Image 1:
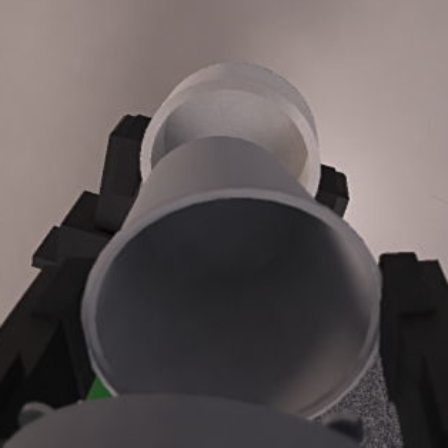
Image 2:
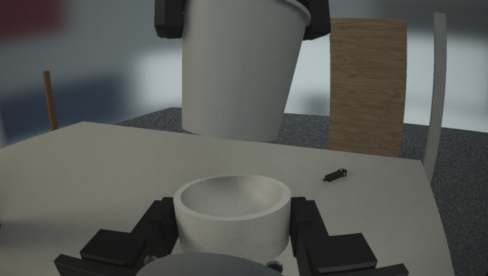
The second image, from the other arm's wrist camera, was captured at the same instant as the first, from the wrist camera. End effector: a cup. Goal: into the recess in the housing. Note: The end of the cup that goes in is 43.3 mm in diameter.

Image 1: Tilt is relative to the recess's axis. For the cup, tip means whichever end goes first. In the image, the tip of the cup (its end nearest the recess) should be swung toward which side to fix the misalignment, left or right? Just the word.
right
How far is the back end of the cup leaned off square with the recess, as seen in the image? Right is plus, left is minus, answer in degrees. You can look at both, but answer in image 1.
9°
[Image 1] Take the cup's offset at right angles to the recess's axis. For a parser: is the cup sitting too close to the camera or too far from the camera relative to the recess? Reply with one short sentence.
It is too far from the camera.
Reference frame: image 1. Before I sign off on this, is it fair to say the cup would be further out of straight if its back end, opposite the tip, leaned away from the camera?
No
